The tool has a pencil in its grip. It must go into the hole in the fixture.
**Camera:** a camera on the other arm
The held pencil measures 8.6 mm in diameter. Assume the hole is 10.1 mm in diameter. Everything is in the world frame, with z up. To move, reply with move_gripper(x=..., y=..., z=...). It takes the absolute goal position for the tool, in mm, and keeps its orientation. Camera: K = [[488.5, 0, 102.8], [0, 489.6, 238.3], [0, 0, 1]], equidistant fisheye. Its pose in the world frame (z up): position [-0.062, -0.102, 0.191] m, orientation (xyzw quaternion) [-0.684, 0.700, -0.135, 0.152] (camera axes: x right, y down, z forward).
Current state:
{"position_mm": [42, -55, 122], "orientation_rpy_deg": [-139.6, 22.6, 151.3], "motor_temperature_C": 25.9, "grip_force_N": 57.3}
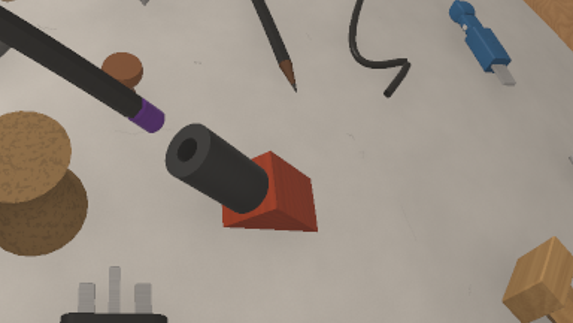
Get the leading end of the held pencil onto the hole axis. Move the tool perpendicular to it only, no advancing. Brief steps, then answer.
Now at [42, -55, 122]
Move by [4, 4, -5]
x: 42 + 4 = 46
y: -55 + 4 = -51
z: 122 - 5 = 117
=> move_gripper(x=46, y=-51, z=117)
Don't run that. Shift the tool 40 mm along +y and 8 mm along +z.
move_gripper(x=42, y=-15, z=130)
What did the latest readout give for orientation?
[-139.6, 22.6, 151.3]
